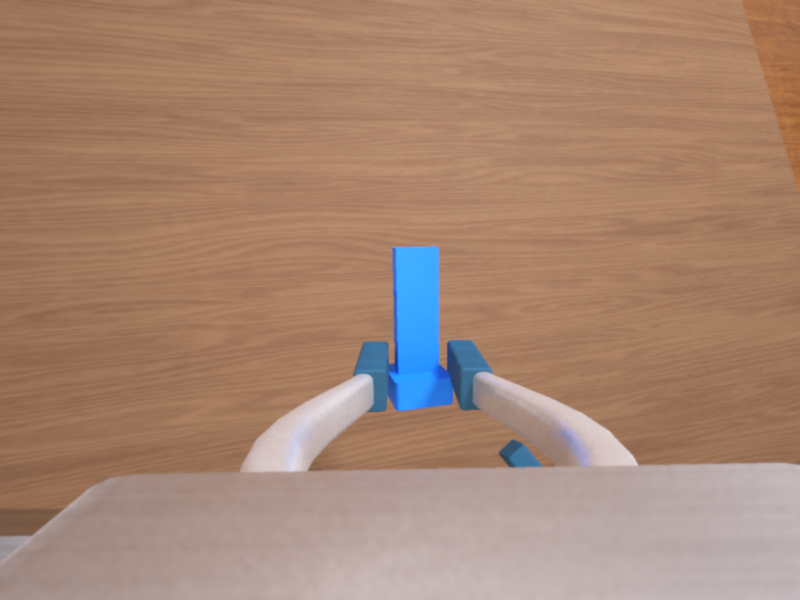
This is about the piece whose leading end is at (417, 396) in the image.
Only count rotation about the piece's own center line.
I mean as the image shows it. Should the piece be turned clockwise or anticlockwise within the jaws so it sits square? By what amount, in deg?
clockwise, 14°

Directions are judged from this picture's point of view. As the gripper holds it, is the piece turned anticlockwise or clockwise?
anticlockwise

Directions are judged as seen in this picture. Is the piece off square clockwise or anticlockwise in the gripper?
anticlockwise
